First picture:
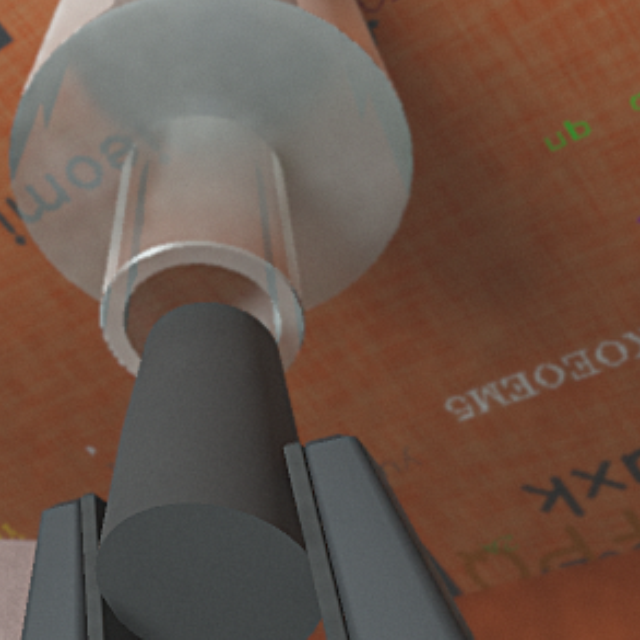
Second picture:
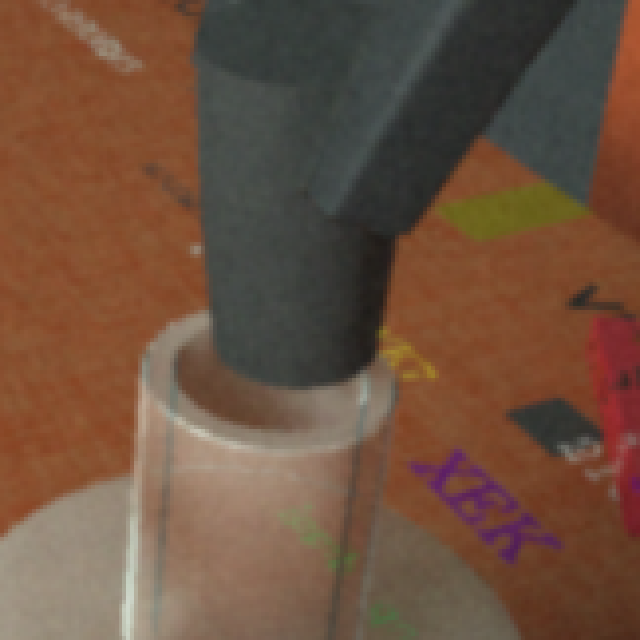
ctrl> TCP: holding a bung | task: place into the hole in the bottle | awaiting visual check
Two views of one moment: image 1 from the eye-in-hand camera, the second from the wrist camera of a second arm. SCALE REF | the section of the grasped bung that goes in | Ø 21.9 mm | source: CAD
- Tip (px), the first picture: (211, 357)
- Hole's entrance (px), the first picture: (200, 326)
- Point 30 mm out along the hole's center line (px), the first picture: (200, 503)
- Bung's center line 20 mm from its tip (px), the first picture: (209, 465)
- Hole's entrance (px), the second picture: (270, 372)
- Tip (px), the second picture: (295, 339)
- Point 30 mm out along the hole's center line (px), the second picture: (297, 132)
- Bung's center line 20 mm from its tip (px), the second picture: (301, 182)
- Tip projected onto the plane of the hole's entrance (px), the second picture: (292, 367)
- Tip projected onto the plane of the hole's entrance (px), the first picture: (211, 339)
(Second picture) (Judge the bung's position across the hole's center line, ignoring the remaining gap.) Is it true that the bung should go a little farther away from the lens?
No
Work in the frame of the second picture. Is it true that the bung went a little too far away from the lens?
Yes
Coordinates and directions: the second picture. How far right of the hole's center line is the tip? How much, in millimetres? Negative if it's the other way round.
2
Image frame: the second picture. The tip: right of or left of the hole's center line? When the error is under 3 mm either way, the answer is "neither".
neither
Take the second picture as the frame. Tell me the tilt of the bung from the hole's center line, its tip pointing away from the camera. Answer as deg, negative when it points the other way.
1
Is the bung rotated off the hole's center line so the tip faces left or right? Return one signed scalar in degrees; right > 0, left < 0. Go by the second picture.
4
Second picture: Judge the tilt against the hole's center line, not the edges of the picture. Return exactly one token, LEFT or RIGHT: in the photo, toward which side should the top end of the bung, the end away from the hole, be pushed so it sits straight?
RIGHT
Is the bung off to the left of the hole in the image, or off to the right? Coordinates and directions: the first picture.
It's off to the right.
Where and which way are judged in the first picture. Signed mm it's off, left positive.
-1 mm
